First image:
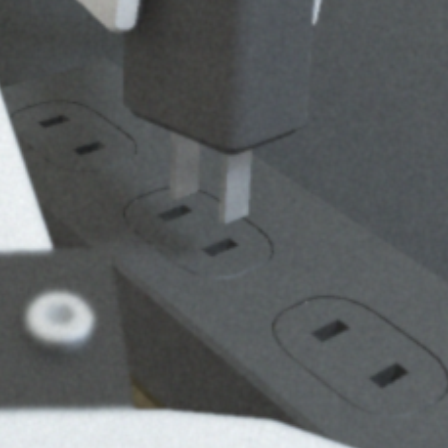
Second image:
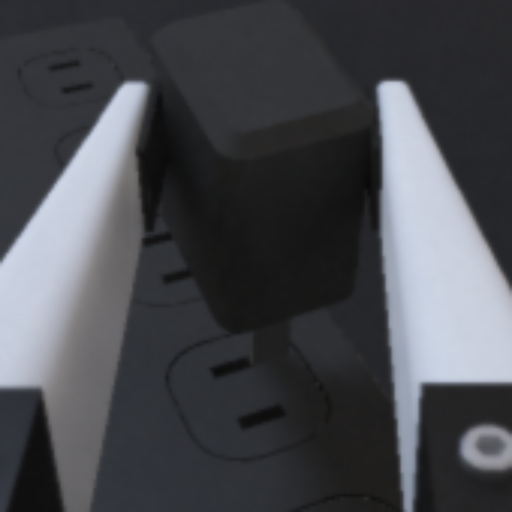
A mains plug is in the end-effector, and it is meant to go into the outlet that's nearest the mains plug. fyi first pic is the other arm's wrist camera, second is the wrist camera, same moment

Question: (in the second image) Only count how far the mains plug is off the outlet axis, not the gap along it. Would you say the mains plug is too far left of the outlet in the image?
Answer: No

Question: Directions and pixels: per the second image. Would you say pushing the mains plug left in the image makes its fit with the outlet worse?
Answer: No

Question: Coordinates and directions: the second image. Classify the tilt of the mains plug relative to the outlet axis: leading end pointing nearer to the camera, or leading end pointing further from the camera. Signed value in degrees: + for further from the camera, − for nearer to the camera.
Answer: 10

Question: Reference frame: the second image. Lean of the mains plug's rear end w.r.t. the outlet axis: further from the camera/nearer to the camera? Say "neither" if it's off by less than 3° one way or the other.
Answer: nearer

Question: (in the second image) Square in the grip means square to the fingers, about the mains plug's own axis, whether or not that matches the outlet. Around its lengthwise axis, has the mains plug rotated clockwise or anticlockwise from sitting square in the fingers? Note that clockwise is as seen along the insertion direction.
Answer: anticlockwise

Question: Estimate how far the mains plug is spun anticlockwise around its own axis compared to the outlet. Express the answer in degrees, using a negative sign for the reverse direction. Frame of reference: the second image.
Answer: 1

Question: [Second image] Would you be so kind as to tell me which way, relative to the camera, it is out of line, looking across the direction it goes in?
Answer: Away from the camera

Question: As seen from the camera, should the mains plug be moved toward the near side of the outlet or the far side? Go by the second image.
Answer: near

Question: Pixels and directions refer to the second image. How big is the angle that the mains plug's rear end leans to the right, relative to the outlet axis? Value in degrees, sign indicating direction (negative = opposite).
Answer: 3

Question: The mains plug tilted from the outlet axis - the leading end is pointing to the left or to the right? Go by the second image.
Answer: left
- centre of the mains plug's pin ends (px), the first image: [208, 207]
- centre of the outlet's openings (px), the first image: [197, 229]
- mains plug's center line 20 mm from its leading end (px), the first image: [212, 109]
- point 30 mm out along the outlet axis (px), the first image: [222, 98]
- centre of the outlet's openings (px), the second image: [247, 391]
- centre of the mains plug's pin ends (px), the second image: [253, 329]
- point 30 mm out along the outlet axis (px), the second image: [239, 243]
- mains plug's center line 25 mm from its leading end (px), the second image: [256, 221]
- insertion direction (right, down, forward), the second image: [0.00, 0.85, 0.53]
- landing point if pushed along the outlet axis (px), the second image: [255, 369]
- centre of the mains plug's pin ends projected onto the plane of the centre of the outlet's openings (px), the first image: [200, 245]
